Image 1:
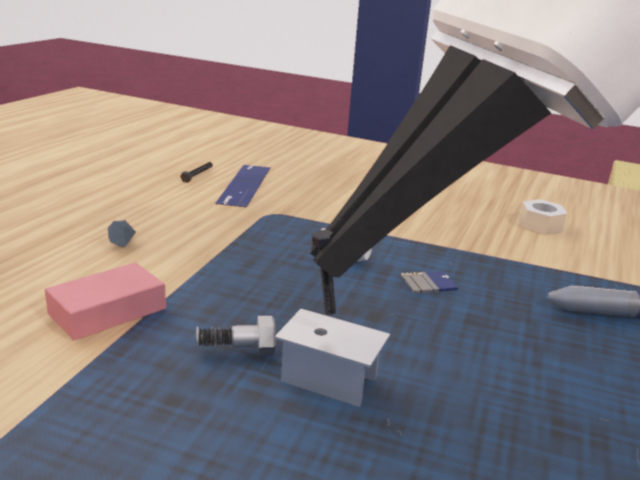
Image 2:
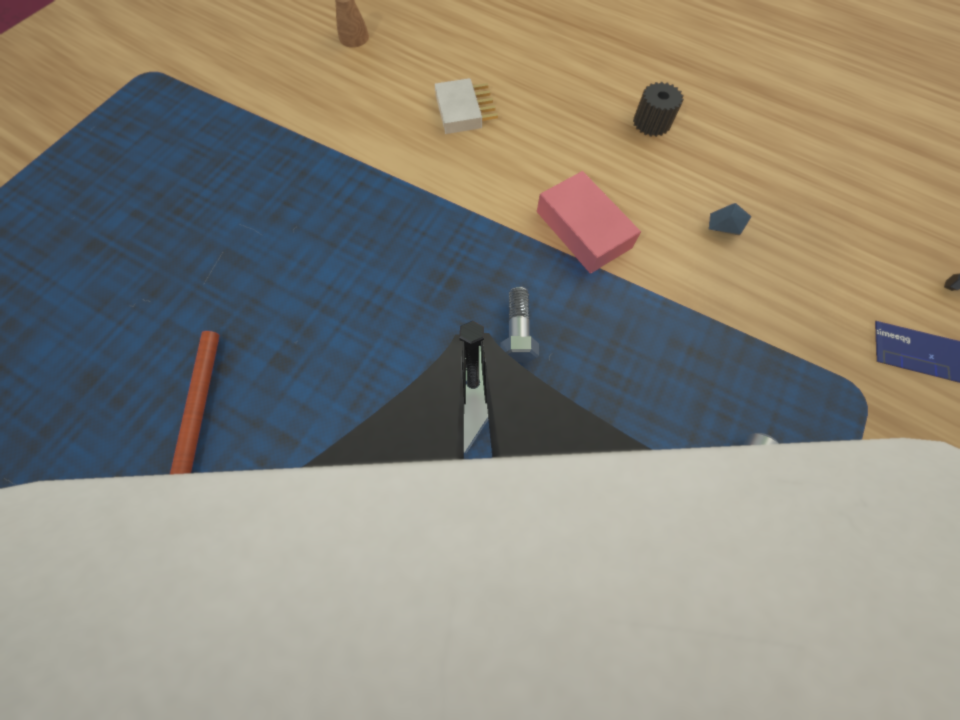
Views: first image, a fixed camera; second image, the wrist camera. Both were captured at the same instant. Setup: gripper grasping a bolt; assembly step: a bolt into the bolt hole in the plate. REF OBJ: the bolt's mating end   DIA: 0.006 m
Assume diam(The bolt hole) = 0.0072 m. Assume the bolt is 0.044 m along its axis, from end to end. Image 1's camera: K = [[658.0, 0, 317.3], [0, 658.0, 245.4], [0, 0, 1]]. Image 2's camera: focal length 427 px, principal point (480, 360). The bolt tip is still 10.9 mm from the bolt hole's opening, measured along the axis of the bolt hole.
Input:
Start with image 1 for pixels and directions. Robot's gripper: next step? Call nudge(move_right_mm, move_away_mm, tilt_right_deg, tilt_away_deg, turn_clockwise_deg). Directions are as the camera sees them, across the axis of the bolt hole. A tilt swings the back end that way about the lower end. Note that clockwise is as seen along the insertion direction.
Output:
nudge(-4.1, -1.2, 9, 2, 0)
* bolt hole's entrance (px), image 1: (320, 331)
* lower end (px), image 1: (330, 312)
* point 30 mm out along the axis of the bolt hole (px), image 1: (324, 279)
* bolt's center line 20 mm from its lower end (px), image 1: (327, 278)
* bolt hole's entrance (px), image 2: (473, 382)
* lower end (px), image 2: (473, 383)
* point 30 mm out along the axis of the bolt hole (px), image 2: (471, 360)
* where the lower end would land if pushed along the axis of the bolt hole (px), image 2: (473, 390)
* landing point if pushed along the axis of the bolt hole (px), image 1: (328, 331)
